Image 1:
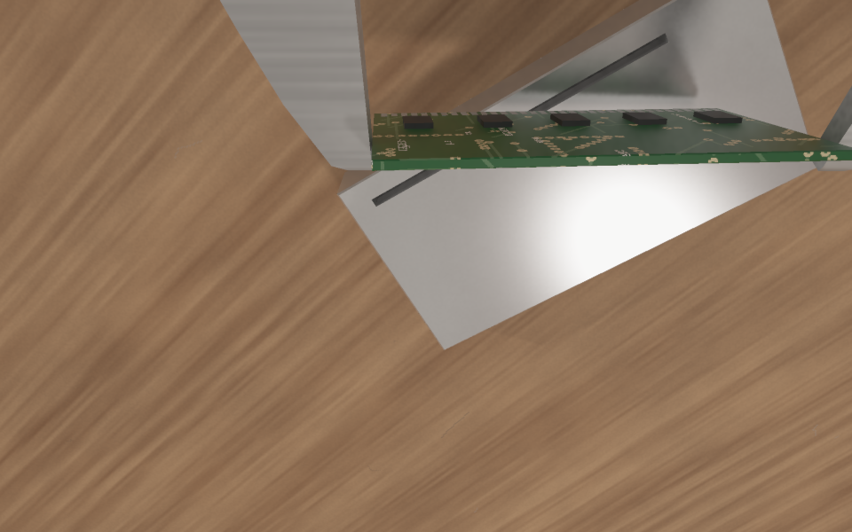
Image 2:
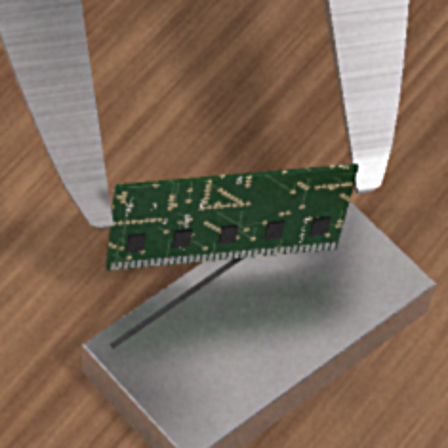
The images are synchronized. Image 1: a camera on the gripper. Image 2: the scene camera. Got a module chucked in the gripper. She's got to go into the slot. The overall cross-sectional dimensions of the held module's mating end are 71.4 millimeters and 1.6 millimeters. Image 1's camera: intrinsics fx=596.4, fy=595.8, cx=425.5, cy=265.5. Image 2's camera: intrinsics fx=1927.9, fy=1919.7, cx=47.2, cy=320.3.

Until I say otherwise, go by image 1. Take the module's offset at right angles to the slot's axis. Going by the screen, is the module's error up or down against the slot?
The error is up on the screen.

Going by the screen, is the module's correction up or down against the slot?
The correction is down on the screen.

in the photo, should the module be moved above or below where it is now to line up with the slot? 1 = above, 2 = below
2

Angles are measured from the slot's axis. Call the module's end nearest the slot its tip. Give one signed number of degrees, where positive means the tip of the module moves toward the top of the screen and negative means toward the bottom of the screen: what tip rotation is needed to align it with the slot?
3

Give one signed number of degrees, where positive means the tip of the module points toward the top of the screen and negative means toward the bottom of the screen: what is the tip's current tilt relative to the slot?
-3

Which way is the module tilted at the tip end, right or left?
Left

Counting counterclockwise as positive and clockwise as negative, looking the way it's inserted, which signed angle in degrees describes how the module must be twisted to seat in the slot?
30°

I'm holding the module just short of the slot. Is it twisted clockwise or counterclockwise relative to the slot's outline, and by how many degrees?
Clockwise, 30 degrees.

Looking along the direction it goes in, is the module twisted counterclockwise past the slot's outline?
No.

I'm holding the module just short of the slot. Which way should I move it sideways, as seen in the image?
Left.
